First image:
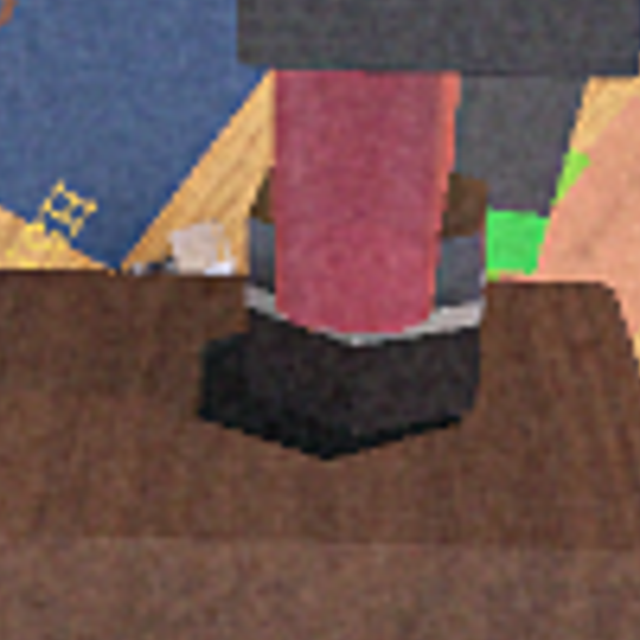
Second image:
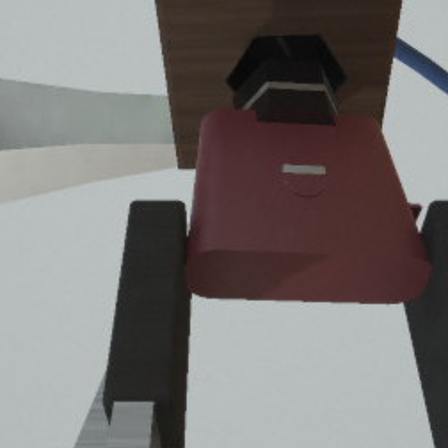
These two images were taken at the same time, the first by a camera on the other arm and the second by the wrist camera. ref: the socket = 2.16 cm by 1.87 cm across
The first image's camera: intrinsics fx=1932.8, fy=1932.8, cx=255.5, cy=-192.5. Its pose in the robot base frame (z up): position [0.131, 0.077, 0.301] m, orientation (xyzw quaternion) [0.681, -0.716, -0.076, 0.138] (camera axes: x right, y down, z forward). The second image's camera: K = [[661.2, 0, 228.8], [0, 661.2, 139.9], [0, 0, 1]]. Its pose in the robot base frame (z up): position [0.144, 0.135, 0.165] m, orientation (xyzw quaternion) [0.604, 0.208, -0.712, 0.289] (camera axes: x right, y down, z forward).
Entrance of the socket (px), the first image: (326, 381)
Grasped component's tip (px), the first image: (366, 372)
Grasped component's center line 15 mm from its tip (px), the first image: (371, 183)
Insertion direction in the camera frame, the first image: [-0.01, 0.98, 0.21]
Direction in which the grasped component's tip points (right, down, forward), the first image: [-0.01, 0.98, 0.19]
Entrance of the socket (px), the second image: (286, 79)
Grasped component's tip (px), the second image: (285, 94)
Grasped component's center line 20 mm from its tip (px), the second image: (295, 173)
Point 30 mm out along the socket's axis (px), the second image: (298, 204)
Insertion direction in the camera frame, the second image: [0.00, -0.70, 0.72]
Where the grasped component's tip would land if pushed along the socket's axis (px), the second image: (285, 91)
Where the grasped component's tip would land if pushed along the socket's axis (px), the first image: (366, 383)

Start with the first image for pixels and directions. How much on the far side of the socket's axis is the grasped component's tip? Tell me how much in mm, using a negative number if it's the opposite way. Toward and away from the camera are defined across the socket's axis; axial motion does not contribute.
-0.1

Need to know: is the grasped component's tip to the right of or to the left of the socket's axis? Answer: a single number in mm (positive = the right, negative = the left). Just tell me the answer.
3.0

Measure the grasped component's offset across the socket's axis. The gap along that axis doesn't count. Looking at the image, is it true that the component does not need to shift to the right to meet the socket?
Yes

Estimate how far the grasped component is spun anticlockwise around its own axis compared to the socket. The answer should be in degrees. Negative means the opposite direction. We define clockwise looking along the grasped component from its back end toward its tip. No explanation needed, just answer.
-7

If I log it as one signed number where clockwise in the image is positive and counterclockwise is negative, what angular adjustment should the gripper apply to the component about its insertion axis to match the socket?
-7°

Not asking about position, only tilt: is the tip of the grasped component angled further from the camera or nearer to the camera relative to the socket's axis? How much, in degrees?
1 degree nearer
